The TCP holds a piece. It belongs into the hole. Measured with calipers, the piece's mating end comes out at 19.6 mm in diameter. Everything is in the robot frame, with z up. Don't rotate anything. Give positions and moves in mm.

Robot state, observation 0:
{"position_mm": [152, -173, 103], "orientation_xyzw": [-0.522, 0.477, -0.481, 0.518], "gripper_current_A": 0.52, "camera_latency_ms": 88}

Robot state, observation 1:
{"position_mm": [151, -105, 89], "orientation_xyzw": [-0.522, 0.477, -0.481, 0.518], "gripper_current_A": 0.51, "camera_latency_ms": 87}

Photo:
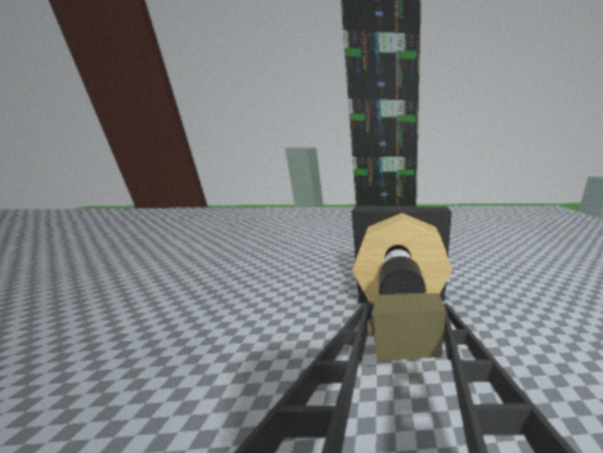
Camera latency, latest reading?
87 ms
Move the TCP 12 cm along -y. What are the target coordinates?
[151, -225, 89]
